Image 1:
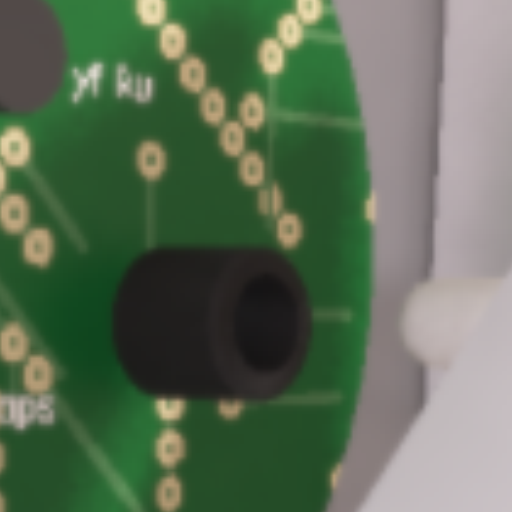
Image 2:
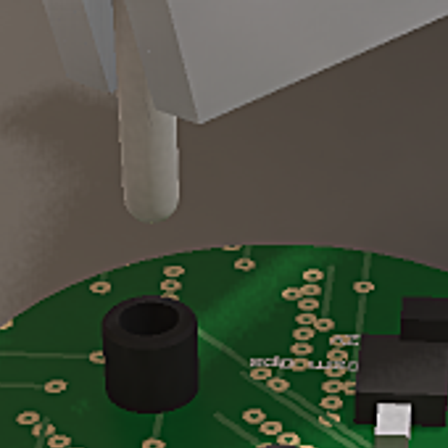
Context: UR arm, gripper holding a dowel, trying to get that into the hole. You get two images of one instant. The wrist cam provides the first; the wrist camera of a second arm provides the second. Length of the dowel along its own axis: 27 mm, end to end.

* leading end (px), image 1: (408, 323)
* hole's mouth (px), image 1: (266, 323)
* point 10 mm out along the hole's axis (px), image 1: (423, 325)
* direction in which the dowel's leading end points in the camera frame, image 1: [-0.87, -0.01, 0.49]
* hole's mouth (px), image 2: (148, 318)
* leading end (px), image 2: (152, 219)
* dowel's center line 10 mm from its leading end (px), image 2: (147, 106)
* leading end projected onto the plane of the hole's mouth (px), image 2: (157, 319)
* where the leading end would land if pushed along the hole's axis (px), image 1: (257, 322)

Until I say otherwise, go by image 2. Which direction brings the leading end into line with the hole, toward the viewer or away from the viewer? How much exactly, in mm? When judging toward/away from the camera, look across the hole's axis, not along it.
away, 0.2 mm

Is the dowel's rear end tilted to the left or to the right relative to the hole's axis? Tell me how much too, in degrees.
0°
